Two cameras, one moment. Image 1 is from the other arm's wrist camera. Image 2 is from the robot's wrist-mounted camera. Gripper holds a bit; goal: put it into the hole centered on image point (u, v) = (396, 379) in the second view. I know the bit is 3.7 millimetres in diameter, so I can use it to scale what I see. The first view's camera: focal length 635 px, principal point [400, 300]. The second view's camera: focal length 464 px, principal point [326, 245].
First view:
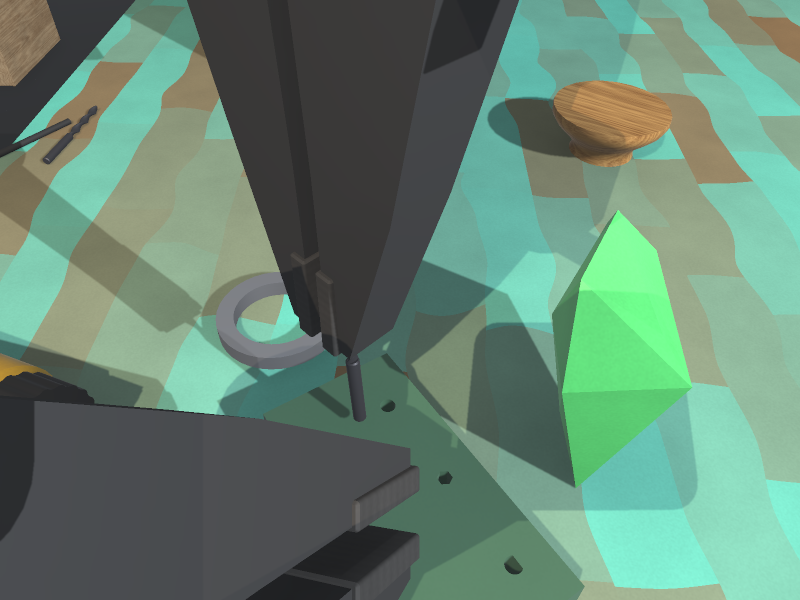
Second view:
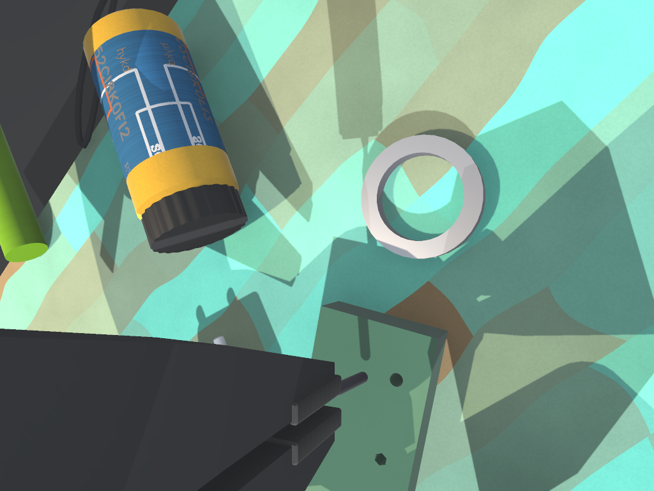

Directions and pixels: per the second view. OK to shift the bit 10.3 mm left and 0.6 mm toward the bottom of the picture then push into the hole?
Not yet. That move goes the wrong way. Swing the bit's tail end 5.2° toward the bottom of the picture, pivoting on its leading end. Shift the bit 10.3 mm right and 0.6 mm toward the bottom of the picture. Then guide it straight in.
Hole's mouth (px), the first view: [387, 405]
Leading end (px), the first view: [359, 417]
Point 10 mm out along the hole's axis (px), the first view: [388, 384]
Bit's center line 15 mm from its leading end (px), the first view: [355, 381]
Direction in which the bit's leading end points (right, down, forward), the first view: [0.04, 0.76, 0.65]
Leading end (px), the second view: [363, 377]
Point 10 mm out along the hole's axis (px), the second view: [386, 388]
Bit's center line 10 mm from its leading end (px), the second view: [351, 382]
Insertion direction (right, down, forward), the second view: [0.43, 0.00, 0.90]
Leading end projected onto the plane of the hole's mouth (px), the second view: [367, 374]
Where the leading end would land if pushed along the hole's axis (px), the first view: [360, 425]
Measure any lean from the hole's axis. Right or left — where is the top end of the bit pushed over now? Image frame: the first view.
It is pushed over to the left.
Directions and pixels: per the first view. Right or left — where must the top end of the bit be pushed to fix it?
It must be pushed to the right.
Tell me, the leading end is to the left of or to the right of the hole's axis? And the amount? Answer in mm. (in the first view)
8.0 mm left
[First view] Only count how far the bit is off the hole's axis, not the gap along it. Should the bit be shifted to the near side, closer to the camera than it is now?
No
